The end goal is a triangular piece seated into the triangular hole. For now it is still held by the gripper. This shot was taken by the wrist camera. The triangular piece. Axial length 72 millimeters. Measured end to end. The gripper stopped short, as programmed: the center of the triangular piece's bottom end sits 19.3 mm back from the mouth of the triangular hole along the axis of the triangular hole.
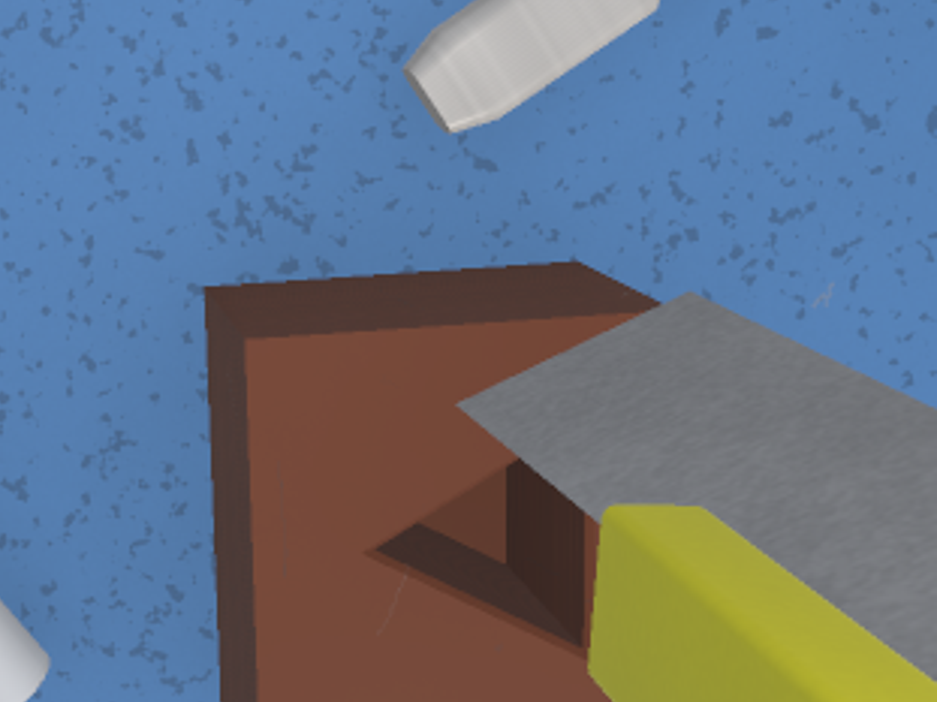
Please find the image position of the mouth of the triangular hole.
[516, 542]
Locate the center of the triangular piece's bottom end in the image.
[594, 409]
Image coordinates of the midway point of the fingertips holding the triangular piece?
[851, 598]
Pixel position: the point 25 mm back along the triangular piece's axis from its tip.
[717, 493]
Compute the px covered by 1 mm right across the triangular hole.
8.3
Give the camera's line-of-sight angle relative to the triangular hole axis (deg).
27.6
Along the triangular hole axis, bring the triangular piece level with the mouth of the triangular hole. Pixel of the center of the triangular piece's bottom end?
[531, 364]
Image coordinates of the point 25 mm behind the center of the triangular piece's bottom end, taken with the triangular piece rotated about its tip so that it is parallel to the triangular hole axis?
[699, 483]
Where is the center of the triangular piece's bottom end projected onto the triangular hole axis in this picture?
[576, 604]
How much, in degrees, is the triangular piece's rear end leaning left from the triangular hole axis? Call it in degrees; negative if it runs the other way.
-4.2
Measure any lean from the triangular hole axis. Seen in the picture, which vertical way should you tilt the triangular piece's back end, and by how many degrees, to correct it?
Up, 2.3°
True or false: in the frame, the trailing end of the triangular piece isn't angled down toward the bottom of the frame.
False
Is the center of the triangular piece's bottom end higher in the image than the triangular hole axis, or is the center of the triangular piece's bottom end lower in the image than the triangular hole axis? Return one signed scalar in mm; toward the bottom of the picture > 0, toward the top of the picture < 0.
-22
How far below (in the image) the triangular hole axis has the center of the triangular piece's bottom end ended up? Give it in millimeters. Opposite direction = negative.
-22
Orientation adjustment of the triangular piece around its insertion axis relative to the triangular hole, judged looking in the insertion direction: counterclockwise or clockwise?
counterclockwise
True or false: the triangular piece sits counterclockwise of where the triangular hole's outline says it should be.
False.
